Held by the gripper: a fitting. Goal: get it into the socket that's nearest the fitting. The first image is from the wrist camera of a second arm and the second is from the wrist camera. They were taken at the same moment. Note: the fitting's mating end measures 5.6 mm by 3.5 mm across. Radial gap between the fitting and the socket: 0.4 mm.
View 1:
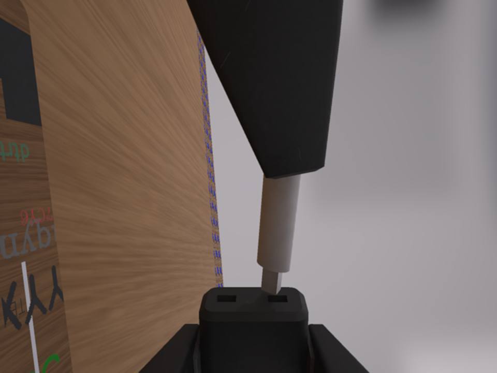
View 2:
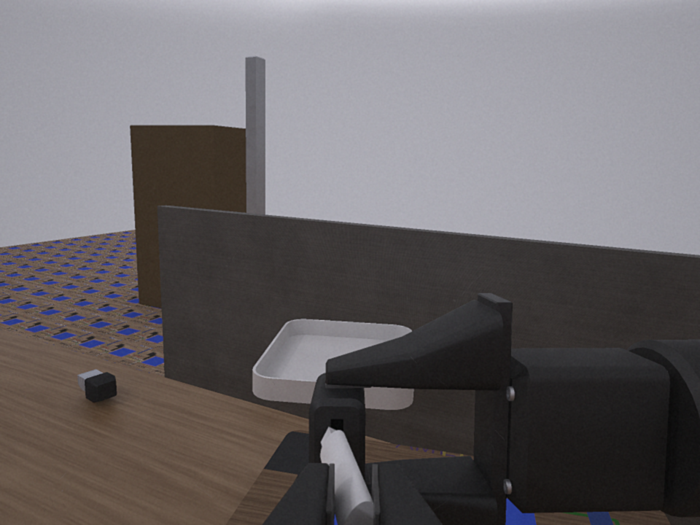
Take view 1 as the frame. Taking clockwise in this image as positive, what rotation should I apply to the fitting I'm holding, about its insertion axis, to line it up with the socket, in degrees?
-28°
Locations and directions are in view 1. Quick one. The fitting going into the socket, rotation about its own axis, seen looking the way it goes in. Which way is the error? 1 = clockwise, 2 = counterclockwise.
1
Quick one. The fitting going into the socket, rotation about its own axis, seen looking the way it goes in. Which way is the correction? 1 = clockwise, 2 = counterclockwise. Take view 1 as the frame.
2
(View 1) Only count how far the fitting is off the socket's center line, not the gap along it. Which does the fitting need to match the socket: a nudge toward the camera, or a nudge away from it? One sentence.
It needs a nudge toward the camera.
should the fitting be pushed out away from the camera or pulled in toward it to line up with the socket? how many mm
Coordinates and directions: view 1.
pulled in toward the camera, 2.3 mm
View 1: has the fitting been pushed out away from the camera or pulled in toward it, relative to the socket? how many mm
pushed out away from the camera, 2.3 mm
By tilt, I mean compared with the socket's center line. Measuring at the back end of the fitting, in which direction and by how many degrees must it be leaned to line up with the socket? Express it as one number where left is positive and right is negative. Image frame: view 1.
+4°
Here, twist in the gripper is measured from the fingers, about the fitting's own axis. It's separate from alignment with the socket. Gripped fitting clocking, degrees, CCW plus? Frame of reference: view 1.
-28°
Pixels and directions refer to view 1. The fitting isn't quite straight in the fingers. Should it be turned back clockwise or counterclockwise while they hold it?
It should be turned back counterclockwise, 28 degrees.
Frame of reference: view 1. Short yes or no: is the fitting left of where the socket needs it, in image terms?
Yes
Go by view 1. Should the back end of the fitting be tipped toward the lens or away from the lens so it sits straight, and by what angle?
Away from the lens, 9°
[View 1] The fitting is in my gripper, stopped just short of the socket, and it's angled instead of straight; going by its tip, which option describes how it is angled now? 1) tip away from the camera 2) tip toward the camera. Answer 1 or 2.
1
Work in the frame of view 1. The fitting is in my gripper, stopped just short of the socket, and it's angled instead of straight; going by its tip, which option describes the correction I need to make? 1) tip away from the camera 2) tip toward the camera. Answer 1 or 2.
2
